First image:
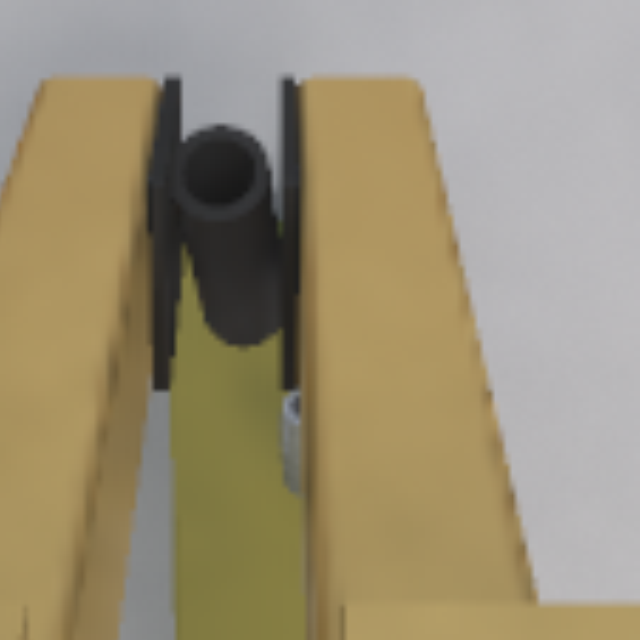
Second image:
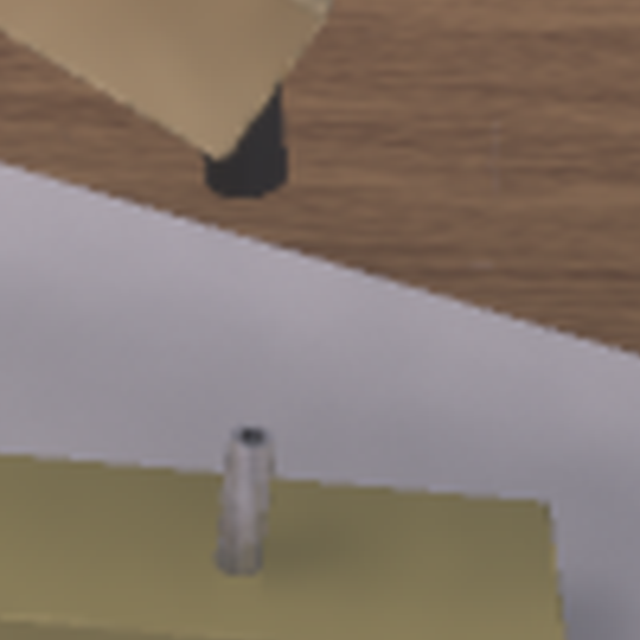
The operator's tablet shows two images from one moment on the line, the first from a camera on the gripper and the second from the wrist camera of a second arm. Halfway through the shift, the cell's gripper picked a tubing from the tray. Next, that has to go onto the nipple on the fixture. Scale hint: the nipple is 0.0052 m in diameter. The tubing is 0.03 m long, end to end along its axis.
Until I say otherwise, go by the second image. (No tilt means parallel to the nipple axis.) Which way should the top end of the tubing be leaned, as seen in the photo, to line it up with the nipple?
Right
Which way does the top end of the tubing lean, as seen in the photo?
Left
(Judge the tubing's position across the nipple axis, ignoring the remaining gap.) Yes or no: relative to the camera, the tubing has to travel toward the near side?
Yes
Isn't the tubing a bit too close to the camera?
No
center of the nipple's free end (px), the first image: [302, 406]
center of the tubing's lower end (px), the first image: [244, 305]
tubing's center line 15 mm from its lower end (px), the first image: [233, 244]
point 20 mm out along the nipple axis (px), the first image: [297, 309]
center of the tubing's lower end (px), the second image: [247, 180]
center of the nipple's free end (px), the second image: [251, 436]
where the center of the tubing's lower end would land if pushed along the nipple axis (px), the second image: [226, 404]
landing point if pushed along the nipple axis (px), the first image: [257, 435]
